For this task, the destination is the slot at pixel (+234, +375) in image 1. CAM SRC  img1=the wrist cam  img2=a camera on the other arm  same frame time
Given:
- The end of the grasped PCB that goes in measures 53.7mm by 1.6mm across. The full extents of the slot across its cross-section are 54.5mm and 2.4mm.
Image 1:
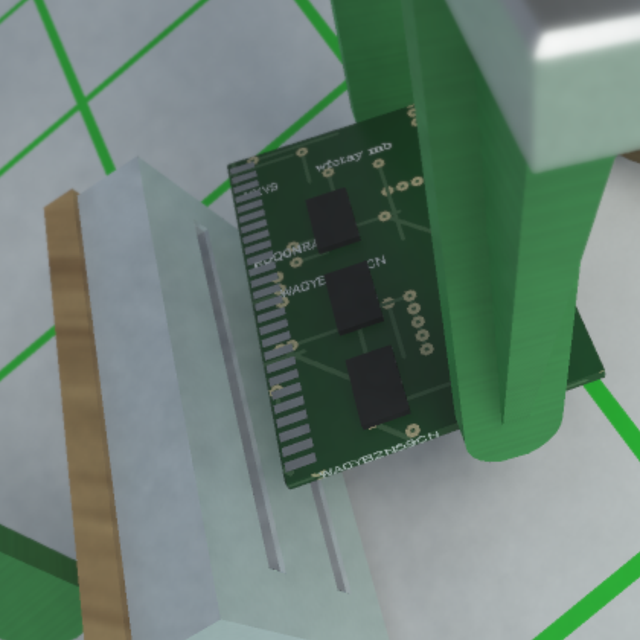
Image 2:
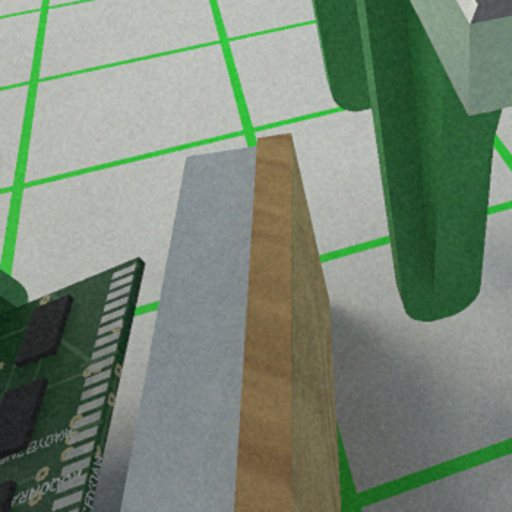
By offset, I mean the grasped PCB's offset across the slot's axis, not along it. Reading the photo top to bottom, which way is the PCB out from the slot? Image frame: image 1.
Toward the top
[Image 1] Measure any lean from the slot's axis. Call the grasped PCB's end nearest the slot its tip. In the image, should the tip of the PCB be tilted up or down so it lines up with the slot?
down
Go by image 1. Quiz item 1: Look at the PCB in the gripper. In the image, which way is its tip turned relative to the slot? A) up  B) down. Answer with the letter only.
A
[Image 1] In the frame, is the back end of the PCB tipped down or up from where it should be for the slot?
down
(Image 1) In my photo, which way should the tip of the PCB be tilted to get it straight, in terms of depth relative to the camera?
Away from the camera
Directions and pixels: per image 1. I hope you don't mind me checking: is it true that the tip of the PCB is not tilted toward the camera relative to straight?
No
